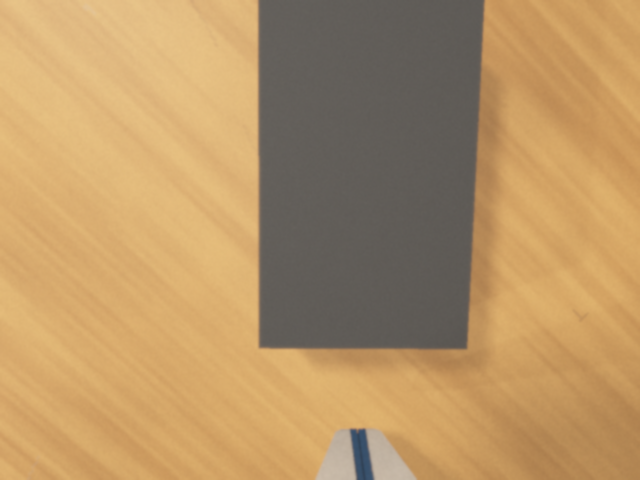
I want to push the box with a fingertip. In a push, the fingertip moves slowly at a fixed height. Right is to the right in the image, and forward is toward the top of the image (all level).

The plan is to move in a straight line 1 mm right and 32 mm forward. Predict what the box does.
It slides along with almost no turn.
